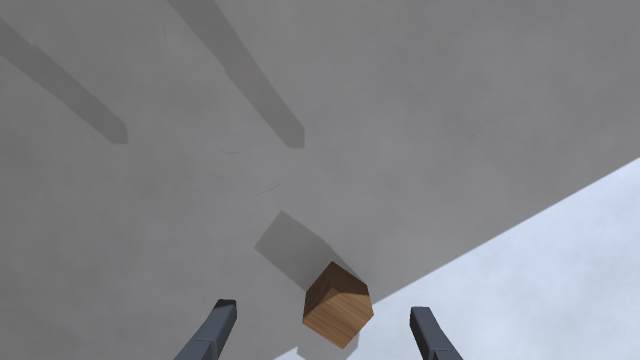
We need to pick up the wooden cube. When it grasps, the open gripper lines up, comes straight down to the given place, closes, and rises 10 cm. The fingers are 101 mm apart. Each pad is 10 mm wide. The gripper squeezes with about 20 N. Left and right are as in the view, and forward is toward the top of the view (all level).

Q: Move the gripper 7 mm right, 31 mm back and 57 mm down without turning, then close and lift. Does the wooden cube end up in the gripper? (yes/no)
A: yes
